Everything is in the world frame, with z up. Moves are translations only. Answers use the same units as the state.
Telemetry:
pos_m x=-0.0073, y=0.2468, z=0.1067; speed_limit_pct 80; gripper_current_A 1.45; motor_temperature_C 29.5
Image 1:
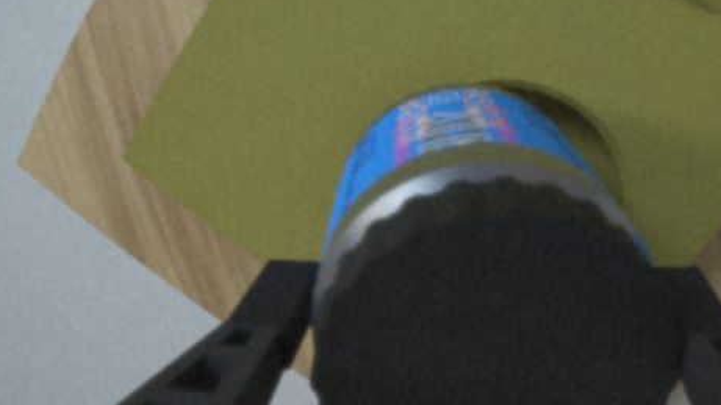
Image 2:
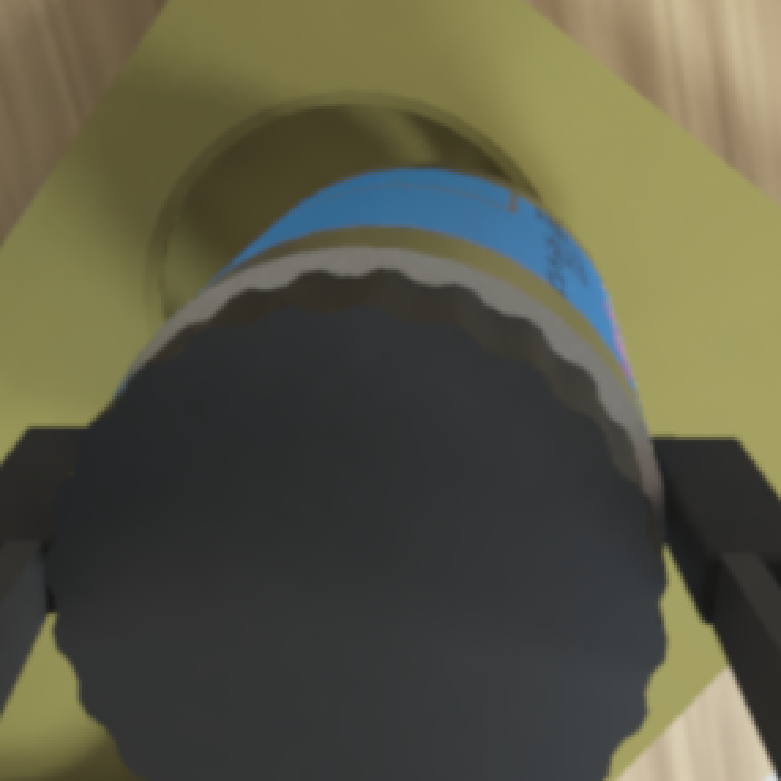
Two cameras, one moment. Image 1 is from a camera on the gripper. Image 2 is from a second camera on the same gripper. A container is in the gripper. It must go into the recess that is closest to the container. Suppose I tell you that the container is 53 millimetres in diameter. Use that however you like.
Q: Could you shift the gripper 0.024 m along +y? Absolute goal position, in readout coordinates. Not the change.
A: x=-0.0073, y=0.2708, z=0.1067
